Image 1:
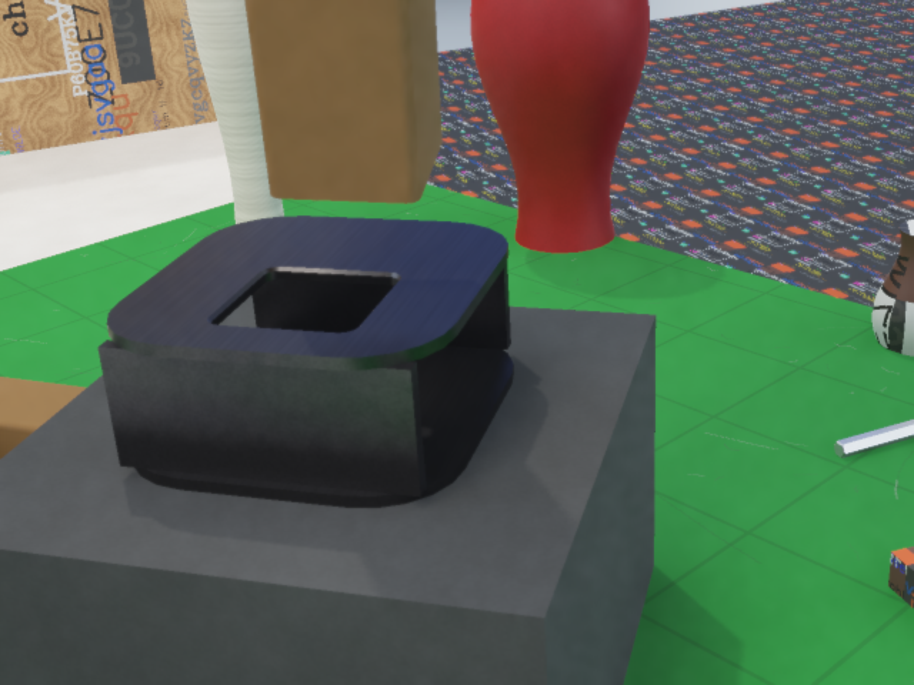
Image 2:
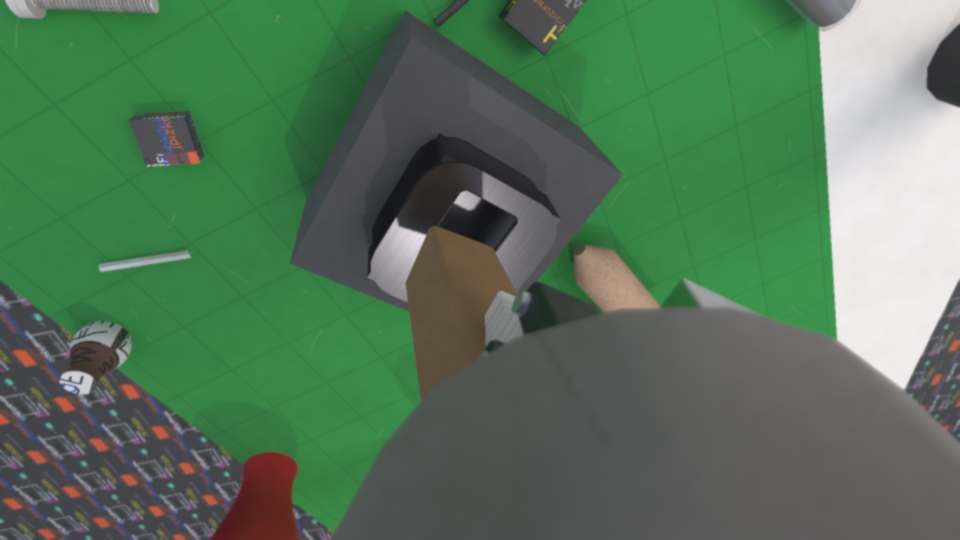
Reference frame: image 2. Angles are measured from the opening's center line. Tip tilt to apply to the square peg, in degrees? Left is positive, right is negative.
-3°

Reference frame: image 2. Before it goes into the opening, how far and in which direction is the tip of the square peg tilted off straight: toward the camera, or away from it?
9° away from the camera

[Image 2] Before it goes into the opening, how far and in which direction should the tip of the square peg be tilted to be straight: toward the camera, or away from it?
9° toward the camera

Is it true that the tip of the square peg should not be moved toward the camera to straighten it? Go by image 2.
No

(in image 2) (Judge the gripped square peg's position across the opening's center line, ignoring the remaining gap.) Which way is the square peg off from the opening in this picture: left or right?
left

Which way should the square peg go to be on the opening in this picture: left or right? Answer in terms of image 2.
right

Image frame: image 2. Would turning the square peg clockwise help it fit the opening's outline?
Yes.

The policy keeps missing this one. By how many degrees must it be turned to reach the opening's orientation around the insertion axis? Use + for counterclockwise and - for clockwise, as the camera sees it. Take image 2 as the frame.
-7°

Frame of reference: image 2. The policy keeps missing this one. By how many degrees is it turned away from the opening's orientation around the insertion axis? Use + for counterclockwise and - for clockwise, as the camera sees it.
7°
